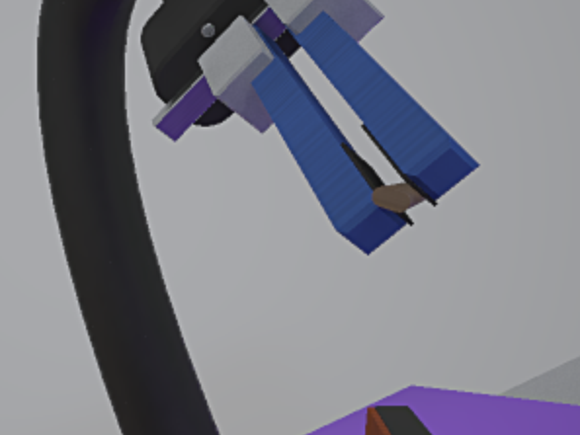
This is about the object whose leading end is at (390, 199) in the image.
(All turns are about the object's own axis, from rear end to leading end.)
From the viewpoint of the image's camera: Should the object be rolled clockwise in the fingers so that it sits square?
Yes

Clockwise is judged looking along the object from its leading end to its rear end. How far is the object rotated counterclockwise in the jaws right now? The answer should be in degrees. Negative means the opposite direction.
30
